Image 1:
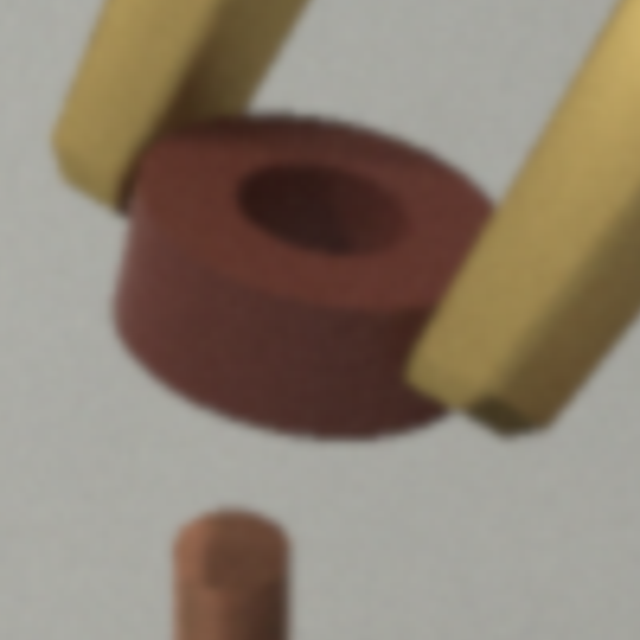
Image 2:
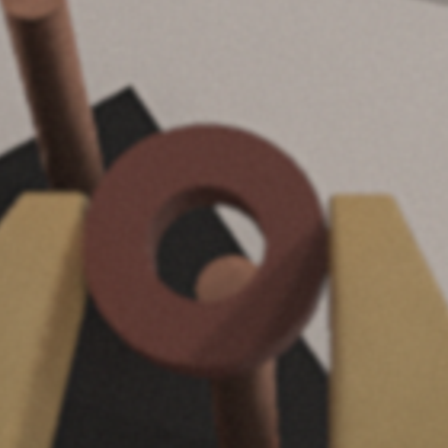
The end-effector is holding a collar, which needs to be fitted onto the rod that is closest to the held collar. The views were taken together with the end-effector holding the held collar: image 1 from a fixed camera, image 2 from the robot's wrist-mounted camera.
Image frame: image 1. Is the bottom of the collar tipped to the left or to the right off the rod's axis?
Left
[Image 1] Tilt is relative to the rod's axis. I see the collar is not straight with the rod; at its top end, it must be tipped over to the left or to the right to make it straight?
It must be tipped to the left.
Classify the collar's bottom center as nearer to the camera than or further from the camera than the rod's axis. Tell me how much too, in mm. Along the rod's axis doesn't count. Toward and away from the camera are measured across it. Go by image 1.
2.2 mm further
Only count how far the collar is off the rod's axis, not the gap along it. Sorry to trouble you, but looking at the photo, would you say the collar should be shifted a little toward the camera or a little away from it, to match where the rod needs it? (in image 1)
toward
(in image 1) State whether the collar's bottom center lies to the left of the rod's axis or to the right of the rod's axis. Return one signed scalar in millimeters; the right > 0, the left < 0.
3.7
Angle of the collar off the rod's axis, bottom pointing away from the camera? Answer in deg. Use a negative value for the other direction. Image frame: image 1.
-12
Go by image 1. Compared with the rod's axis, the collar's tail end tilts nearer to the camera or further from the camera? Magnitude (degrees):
12° further
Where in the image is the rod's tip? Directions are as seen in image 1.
[232, 550]
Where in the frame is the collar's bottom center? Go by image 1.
[294, 342]
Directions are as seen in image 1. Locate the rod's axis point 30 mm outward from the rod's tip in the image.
[234, 188]
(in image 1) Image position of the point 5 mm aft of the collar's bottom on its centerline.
[309, 272]
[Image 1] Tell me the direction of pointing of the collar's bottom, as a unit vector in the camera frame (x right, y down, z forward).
[-0.16, 0.77, 0.62]
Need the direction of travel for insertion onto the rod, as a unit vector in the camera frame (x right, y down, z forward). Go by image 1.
[0.02, 0.64, 0.77]
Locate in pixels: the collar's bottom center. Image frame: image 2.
[211, 260]
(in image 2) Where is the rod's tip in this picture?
[233, 288]
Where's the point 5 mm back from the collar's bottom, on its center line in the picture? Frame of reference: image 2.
[208, 251]
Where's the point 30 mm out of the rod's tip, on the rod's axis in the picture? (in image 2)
[220, 155]
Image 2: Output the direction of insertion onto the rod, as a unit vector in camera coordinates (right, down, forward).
[0.00, 0.44, 0.90]
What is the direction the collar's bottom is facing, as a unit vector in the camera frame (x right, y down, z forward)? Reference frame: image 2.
[0.01, 0.19, 0.98]
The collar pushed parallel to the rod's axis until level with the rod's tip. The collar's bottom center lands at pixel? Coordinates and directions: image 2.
[218, 324]
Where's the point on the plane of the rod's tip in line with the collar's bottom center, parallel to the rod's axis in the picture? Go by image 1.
[291, 526]
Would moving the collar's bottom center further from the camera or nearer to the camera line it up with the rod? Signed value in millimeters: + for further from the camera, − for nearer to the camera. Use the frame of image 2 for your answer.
3.9
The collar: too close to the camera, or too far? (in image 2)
Too close
